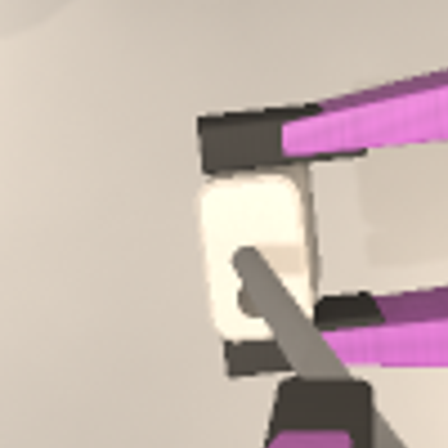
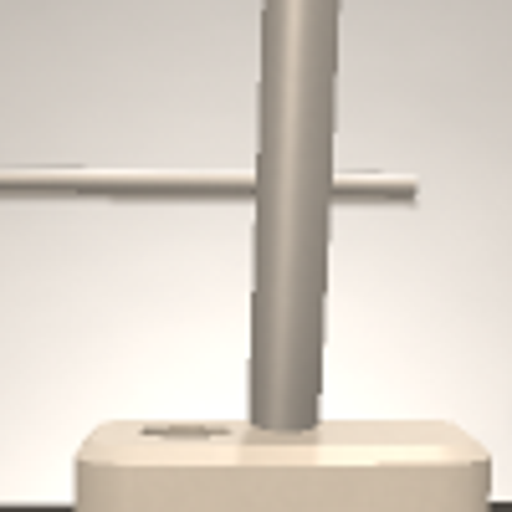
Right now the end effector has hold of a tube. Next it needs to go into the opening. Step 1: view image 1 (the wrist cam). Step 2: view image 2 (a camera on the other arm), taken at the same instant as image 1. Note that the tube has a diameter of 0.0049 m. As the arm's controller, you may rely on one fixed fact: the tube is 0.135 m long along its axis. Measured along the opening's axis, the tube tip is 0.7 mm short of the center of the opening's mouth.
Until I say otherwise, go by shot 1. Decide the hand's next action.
Tilt the tube's tail end 12 degrees to the left and 3 degrees toward the bottom of the picture, pivoting on its leading end. Move the tube 1.3 mm to the right and 6.4 mm toward the bottom of the picture. Then guide it straight in.
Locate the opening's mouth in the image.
x=256, y=299
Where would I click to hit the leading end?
x=246, y=260
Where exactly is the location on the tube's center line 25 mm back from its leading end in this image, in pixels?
x=266, y=290
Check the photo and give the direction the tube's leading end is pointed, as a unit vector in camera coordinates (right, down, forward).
[-0.19, -0.11, 0.98]
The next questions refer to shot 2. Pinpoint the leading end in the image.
x=283, y=420
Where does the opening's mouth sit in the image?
x=185, y=431
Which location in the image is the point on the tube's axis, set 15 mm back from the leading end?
x=293, y=198
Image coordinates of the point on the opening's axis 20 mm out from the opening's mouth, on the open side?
x=185, y=128
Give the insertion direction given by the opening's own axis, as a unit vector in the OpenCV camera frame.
[0.00, 1.00, 0.04]
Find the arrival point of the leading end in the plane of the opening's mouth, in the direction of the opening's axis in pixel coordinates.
x=283, y=430
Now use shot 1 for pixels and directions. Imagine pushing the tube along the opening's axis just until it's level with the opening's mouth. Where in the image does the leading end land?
x=247, y=259
